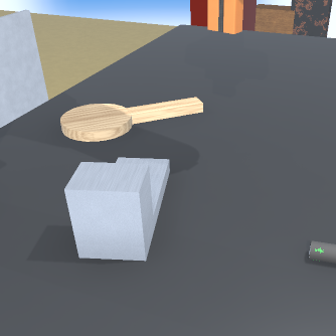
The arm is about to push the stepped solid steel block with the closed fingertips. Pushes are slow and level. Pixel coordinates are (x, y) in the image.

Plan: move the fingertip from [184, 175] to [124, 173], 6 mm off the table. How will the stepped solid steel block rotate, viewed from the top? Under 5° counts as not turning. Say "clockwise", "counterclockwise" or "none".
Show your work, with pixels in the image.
In the image, it goes mostly left.
The center of mass is at [122, 202]. Projected to the push's height, it's at [124, 220].
The push's line passes above the center of mass.
Pushing left, above the center of mass, turns it counterclockwise.
Answer: counterclockwise
